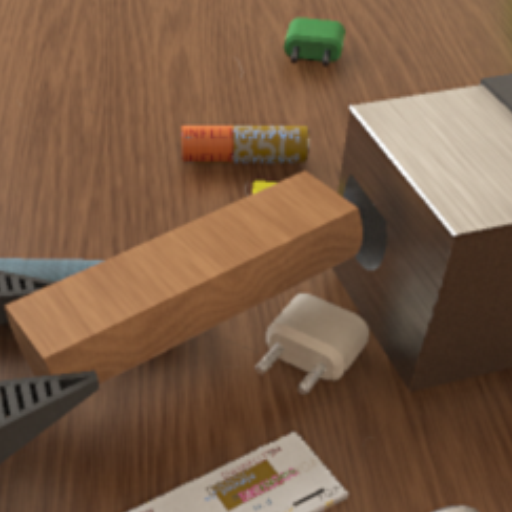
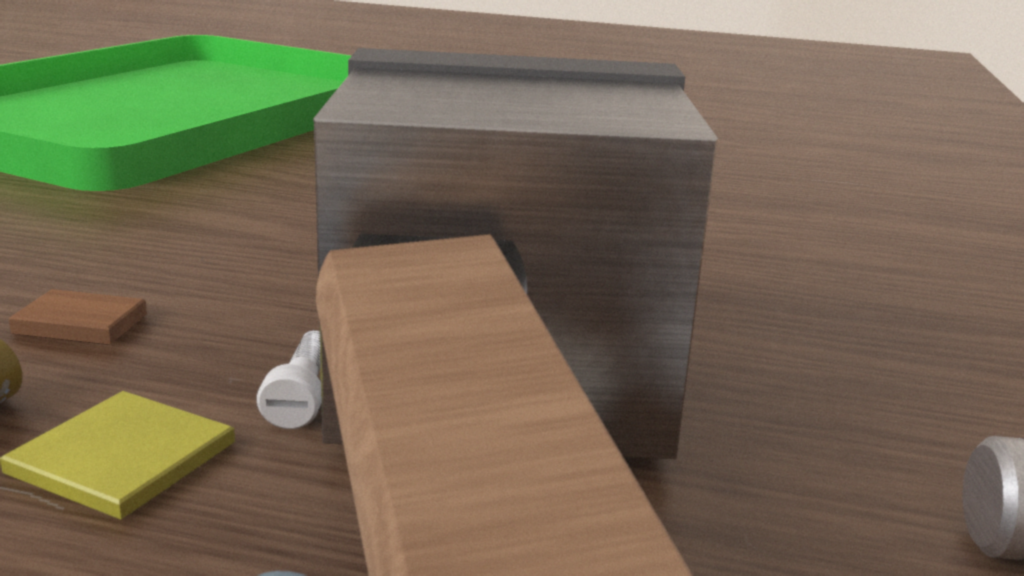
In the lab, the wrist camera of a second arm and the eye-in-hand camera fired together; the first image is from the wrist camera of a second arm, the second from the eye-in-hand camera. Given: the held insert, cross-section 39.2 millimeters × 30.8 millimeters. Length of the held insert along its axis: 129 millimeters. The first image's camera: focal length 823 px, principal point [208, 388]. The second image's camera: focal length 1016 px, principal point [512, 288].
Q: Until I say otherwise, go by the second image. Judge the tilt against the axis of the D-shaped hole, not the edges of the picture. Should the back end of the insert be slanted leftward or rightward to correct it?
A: It should be slanted leftward.

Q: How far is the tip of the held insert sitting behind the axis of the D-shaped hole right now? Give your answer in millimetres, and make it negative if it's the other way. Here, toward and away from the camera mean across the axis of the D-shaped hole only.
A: -3.4

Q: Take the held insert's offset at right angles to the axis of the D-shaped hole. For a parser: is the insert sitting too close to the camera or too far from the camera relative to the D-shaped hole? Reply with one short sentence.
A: It is too close to the camera.

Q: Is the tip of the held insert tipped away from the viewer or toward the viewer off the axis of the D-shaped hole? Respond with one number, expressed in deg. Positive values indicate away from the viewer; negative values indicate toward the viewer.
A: -1

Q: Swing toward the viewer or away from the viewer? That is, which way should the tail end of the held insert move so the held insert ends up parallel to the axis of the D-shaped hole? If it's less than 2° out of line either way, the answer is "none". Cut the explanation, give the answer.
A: none

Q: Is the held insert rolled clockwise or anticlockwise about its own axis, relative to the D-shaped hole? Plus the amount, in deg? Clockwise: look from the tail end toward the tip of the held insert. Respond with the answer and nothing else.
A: Anticlockwise, 3°

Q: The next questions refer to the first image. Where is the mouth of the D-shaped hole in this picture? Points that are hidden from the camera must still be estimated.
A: [363, 220]

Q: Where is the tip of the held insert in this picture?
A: [330, 212]

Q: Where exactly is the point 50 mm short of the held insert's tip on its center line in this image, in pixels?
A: [223, 263]

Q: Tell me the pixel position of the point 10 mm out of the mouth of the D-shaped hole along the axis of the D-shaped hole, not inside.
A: [340, 225]

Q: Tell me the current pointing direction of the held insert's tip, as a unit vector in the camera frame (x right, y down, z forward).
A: [0.84, -0.45, 0.31]

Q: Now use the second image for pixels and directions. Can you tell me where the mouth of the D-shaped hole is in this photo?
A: [435, 286]

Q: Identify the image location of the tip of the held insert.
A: [413, 292]

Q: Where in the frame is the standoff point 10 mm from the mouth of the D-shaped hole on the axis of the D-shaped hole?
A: [432, 304]

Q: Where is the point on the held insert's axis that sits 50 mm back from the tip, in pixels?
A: [466, 432]

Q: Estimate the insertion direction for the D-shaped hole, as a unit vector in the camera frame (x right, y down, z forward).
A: [0.01, -0.38, 0.92]

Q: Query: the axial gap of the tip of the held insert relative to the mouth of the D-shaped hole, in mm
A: 13.5 mm

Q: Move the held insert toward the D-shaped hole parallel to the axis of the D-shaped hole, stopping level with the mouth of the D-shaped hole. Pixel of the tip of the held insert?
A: [419, 268]

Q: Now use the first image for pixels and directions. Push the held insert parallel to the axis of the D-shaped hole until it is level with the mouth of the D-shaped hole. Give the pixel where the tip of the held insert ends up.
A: [361, 206]
